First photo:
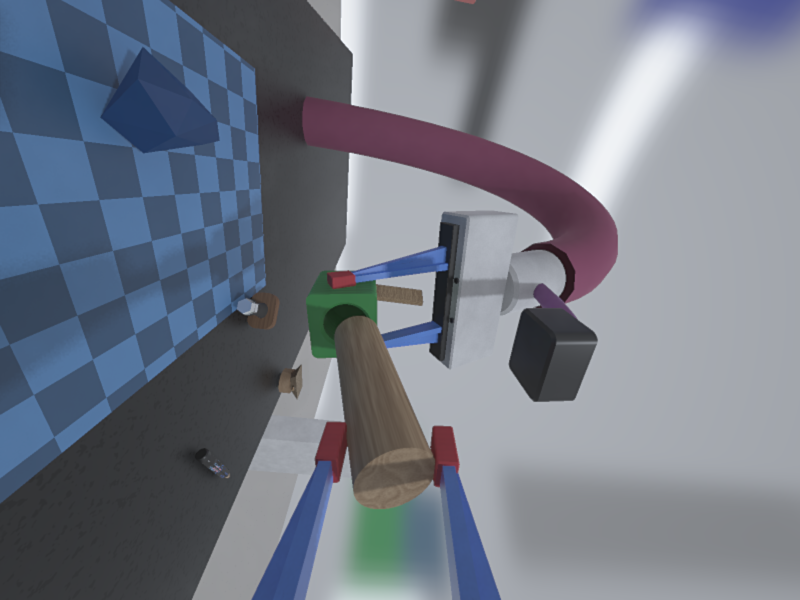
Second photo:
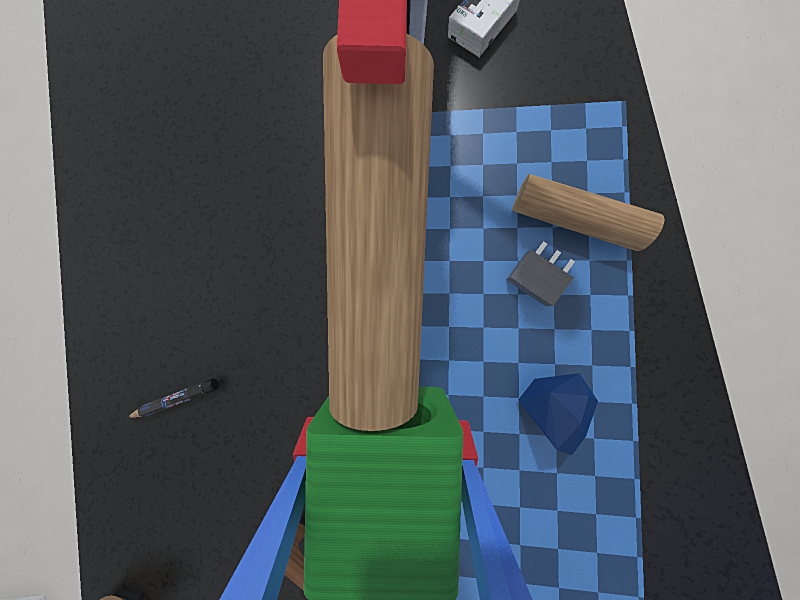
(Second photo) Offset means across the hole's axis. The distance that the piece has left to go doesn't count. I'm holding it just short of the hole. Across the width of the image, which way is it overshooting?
To the left.
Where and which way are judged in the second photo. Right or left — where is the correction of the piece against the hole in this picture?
Right
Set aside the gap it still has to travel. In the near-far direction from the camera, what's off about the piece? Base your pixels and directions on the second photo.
It's too near the camera.
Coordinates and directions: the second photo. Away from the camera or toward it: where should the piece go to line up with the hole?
Away from it
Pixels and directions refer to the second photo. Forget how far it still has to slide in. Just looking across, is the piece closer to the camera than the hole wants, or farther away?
closer
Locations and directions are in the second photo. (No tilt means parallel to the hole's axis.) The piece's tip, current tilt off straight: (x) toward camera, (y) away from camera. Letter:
y
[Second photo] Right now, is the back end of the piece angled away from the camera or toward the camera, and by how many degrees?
Toward the camera, 10 degrees
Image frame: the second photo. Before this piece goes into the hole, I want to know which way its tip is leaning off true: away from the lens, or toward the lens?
Away from the lens
